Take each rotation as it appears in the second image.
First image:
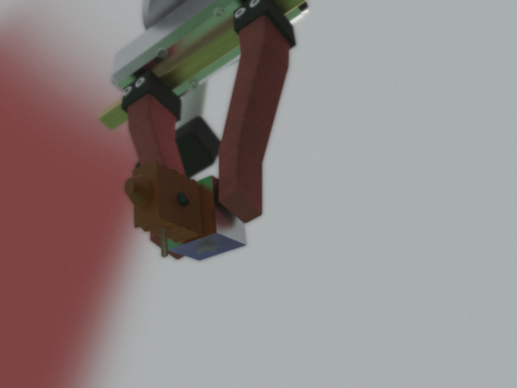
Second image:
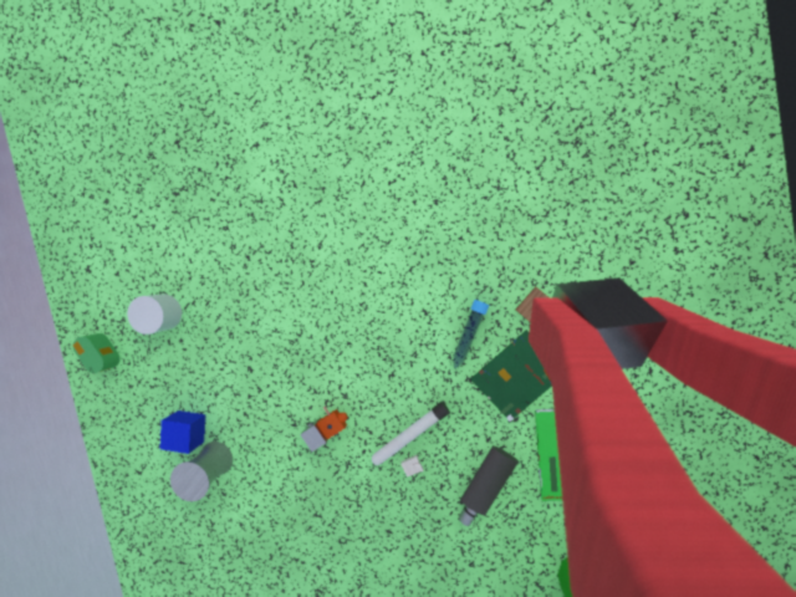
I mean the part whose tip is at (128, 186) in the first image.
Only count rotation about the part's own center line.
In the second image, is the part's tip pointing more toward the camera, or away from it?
Away
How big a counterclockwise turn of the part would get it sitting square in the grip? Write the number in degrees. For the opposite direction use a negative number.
-8.9
